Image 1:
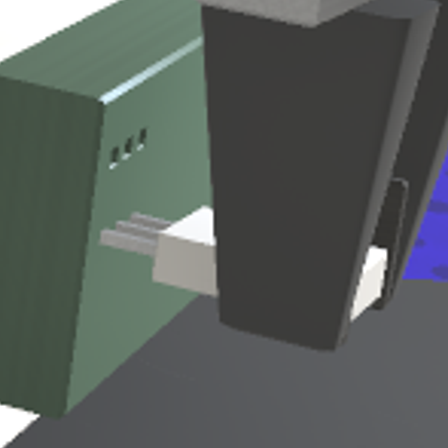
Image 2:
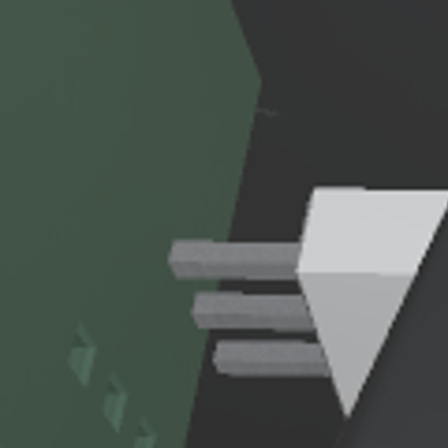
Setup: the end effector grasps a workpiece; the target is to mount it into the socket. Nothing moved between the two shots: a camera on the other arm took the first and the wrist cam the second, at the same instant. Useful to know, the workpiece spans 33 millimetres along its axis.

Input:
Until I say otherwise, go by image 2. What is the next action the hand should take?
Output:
Turn the workpiece 4° anticlockwise, as seen from its back end. Shift the workpiece 5.3 mm toward the bottom of the picture and 8.7 mm toward the viewer. Then push it straight in.
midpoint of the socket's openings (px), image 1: (128, 147)
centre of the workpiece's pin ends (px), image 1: (117, 227)
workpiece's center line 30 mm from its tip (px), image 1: (344, 283)
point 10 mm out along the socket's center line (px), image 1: (202, 165)
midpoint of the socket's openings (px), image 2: (115, 401)
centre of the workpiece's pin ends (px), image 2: (197, 310)
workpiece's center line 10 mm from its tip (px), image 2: (361, 313)
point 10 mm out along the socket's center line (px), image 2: (295, 402)
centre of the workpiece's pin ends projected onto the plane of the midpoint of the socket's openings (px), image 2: (173, 310)
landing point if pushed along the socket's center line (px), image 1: (106, 225)
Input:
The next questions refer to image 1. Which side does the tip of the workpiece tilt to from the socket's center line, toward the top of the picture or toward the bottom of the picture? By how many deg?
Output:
0°
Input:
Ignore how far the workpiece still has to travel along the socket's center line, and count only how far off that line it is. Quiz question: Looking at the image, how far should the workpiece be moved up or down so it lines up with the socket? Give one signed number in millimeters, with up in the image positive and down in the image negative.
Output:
+10.1 mm
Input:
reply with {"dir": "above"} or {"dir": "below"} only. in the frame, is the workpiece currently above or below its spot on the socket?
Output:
{"dir": "below"}
